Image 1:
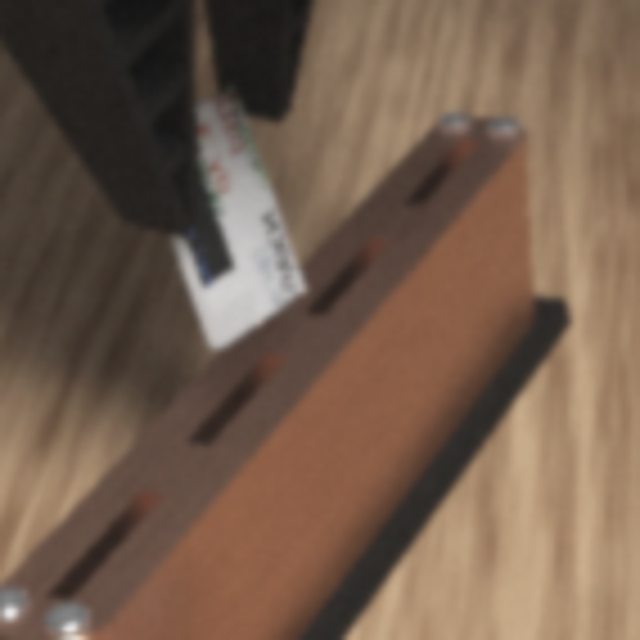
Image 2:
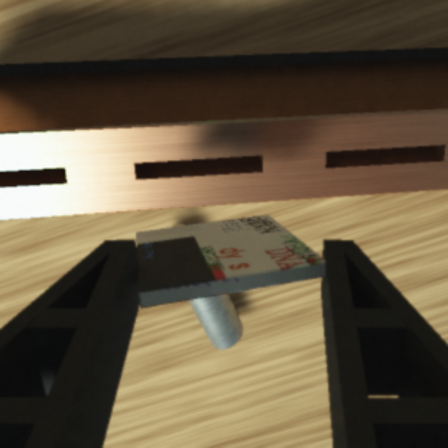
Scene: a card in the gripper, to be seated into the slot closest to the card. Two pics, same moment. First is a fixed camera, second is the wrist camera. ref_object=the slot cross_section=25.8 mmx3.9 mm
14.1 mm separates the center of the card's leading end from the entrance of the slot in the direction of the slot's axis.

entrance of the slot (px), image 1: [238, 398]
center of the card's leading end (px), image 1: [260, 319]
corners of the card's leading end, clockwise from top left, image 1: [212, 349], [293, 293], [305, 291], [224, 347]
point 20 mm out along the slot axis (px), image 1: [220, 282]
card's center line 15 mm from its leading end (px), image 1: [226, 222]
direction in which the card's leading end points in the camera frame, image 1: [0.34, 0.90, 0.26]
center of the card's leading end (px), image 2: [204, 228]
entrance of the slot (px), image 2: [199, 167]
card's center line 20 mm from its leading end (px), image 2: [222, 258]
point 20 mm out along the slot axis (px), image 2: [197, 221]
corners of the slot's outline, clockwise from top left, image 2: [133, 162], [262, 155], [263, 172], [135, 180]
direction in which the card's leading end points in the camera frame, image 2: [-0.27, 0.02, 0.96]
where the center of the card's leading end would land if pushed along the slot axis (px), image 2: [204, 190]
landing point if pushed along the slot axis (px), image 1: [271, 401]
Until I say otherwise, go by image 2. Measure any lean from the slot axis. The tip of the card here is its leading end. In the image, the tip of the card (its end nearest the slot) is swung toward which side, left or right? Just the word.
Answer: left
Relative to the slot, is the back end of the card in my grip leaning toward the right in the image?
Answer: Yes
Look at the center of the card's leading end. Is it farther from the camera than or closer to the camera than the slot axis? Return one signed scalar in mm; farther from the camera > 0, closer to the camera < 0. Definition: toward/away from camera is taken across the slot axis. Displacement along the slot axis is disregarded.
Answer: +5
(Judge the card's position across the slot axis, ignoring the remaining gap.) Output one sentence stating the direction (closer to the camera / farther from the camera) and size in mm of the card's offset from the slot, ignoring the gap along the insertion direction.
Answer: The card is 5 mm farther from the camera.
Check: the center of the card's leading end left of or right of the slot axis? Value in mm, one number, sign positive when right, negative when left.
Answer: +1
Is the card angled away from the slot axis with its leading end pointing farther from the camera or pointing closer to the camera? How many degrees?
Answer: 20° farther
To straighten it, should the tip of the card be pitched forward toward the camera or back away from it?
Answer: The tip should be pitched forward toward the camera.
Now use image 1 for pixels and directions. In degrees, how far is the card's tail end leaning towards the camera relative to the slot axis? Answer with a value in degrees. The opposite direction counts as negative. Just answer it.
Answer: -18
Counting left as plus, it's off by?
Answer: -5 mm
